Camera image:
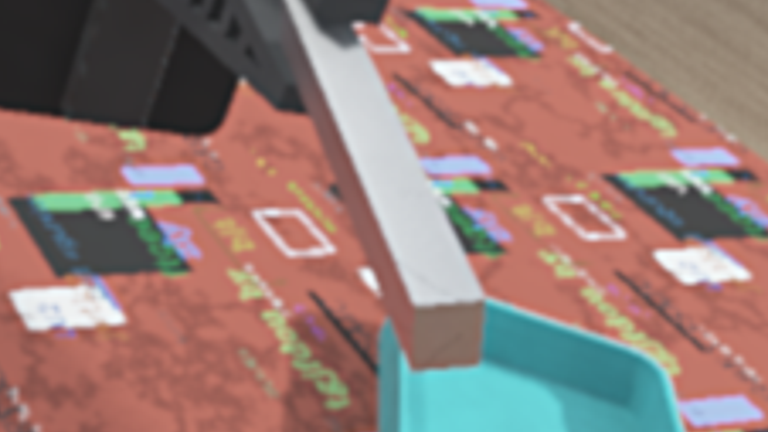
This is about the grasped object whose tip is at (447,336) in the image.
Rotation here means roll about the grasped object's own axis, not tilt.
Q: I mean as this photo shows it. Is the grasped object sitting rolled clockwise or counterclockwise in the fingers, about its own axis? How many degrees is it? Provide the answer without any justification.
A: Counterclockwise, 18.1°
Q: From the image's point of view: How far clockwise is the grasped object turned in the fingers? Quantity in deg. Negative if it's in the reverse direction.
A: -18.1
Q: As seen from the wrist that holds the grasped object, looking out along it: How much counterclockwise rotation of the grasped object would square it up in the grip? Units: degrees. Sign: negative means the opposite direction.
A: 18.1
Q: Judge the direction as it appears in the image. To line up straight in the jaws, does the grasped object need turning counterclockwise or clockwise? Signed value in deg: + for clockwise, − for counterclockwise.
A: 18.1
